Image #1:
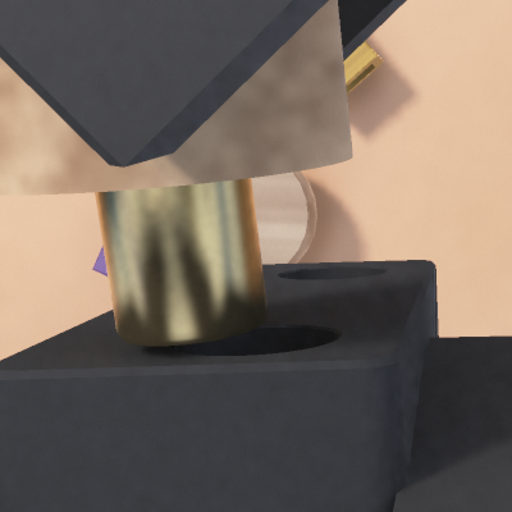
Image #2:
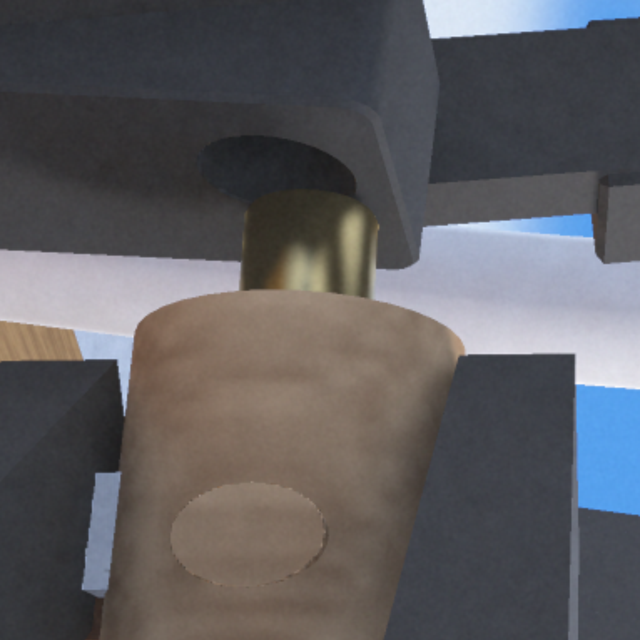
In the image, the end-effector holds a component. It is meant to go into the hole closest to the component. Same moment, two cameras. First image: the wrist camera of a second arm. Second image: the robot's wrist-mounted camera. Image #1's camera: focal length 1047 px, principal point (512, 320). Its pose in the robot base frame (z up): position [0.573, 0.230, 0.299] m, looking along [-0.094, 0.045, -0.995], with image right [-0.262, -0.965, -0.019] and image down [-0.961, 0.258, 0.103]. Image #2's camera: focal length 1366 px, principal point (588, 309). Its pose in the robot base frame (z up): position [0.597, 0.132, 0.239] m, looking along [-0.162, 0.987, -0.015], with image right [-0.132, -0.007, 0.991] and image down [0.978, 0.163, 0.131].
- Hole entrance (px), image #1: (258, 339)
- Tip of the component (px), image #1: (194, 327)
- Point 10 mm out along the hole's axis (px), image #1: (250, 227)
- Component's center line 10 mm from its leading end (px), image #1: (178, 213)
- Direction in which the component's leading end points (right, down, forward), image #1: [0.06, 0.97, 0.24]
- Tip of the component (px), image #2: (312, 216)
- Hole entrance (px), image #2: (277, 175)
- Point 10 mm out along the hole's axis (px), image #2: (261, 272)
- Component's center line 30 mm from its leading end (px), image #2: (291, 523)
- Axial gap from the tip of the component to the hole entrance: 2 mm
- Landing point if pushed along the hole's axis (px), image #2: (314, 200)
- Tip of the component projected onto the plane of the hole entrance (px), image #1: (196, 346)
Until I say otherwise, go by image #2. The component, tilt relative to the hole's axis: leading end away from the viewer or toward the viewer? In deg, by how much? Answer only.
Toward, 1°
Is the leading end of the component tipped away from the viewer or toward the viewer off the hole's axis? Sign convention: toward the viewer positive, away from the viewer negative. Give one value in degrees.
1
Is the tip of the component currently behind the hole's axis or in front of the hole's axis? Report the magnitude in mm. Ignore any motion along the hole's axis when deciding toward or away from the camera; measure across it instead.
Behind, 4 mm
